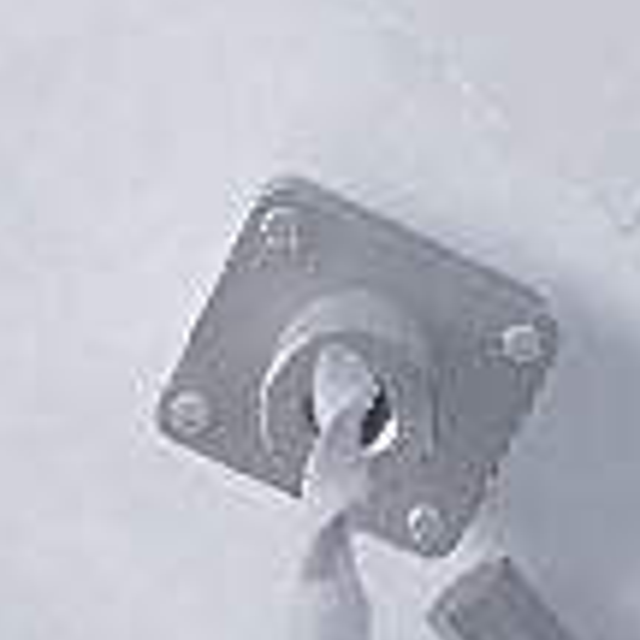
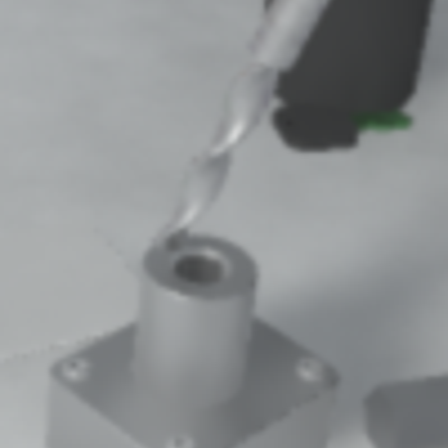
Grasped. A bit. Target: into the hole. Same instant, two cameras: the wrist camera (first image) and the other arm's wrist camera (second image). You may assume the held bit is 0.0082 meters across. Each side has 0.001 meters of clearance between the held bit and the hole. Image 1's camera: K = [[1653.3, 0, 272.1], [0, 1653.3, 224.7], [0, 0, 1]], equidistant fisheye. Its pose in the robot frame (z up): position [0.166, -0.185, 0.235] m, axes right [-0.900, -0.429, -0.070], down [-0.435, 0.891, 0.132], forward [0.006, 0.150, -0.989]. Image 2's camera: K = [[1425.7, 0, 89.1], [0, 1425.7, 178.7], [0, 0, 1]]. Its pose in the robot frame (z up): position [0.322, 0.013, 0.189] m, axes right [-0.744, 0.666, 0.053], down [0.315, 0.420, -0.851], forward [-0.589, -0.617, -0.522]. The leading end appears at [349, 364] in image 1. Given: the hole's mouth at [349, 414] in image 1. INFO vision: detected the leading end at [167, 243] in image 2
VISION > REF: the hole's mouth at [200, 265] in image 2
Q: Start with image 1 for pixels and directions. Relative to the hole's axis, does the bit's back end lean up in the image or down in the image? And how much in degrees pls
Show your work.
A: Leading end at [349, 364]
30 mm back along its center line: [338, 507]
If it were straight, that would be at [342, 424]
The difference has a component of 86.8 px down in the image
At about 8.87 px/mm, that's 86.8 / 8.87 = 9.8 mm
Its back end leans asin(9.8 / 30) = 19° that way, so its leading end points up in the image
=> Down, 19°
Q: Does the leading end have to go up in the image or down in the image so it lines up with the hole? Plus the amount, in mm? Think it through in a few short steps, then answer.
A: Leading end at [349, 364], hole at [349, 414]
Gap along the axis ≈ 3.0 mm
Pushed straight in, it lands at [349, 359]
Its miss has a component of 54.7 px up in the image
Scale that way ≈ 7.66 px/mm
Offset = 54.7 / 7.66 = 7.1 mm
=> Down, 7.1 mm
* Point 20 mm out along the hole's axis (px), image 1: [345, 456]
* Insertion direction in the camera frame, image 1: [0.07, -0.13, 0.99]
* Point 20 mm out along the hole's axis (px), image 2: [210, 178]
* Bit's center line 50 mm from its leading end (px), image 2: [275, 44]
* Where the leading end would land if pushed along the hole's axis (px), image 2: [165, 256]
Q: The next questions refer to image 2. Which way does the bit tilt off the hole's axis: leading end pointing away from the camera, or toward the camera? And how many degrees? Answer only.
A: Away, 6°
